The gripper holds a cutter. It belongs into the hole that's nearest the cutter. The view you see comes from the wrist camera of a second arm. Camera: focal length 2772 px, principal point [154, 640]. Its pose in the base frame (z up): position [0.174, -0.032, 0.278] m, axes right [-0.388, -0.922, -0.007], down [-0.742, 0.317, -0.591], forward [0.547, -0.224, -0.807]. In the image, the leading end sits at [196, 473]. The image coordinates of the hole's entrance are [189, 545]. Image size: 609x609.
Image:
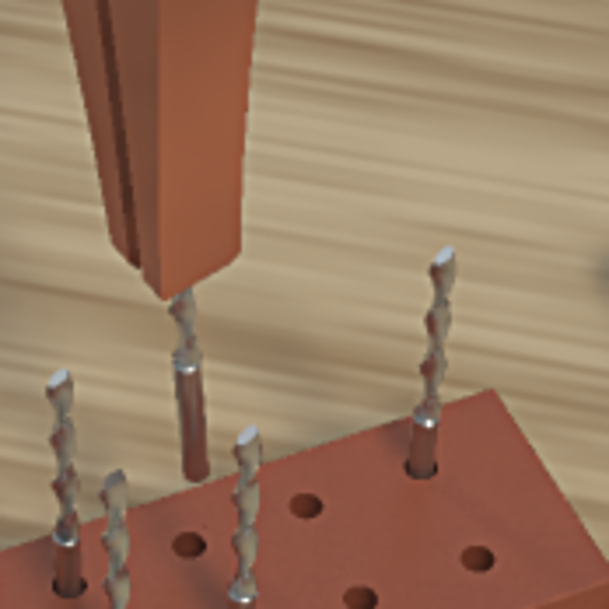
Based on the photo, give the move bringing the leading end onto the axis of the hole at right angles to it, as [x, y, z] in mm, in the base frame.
[-1.4, 1.5, 0.0]

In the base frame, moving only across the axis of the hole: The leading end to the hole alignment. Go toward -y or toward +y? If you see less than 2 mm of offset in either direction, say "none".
none

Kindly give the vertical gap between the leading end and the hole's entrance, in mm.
10.7

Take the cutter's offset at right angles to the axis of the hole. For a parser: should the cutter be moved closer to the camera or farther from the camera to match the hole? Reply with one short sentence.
It should be moved closer to the camera.

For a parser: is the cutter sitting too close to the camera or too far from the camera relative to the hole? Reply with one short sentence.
It is too far from the camera.

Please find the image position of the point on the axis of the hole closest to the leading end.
[189, 486]

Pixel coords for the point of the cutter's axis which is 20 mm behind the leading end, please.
[187, 366]

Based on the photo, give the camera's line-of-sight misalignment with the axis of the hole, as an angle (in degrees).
38

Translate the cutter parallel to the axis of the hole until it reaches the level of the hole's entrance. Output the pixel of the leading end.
[196, 532]

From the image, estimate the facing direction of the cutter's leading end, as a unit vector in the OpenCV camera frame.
[0.06, 0.52, 0.85]

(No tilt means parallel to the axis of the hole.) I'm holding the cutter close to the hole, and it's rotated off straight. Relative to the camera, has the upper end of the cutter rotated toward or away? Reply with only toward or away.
toward

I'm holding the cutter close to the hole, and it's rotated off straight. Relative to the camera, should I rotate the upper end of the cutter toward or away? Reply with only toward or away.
away

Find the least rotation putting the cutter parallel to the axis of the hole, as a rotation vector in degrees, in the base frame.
[5, 3, 0]
